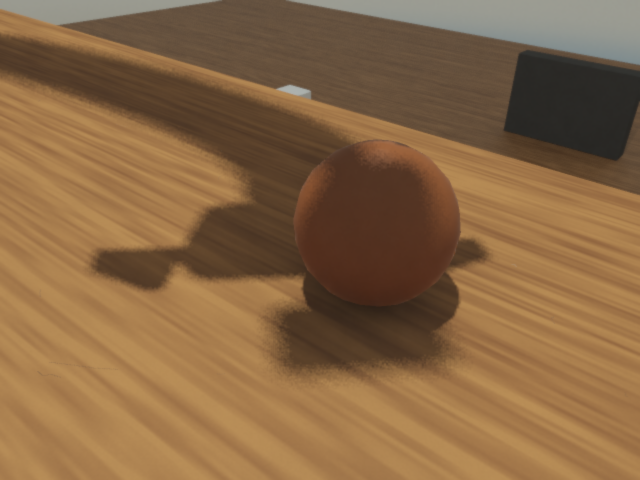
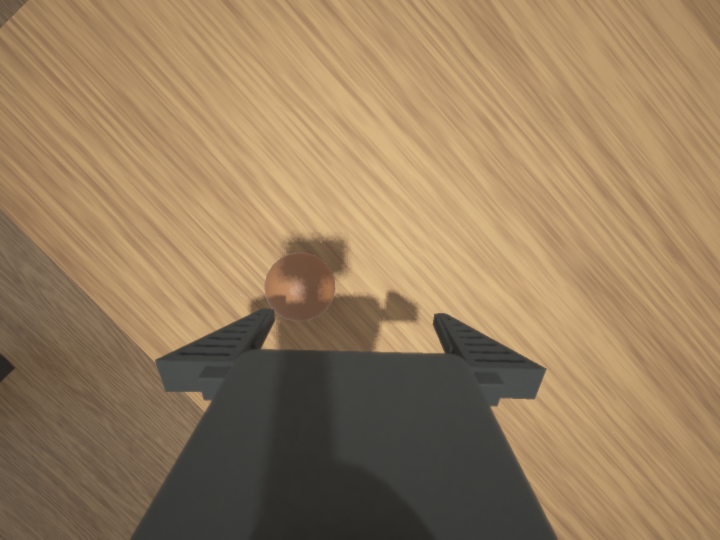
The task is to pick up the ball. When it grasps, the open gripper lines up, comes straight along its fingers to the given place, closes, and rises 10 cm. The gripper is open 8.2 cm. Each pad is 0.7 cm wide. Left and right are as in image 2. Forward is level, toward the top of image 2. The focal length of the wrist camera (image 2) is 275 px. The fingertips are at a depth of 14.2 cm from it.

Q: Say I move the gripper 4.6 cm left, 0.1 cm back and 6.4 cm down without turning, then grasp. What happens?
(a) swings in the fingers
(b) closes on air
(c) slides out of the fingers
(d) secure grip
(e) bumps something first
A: c

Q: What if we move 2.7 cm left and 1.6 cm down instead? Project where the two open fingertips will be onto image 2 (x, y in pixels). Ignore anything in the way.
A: (235, 308) and (378, 312)

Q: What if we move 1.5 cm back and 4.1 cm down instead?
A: (293, 323) and (415, 326)
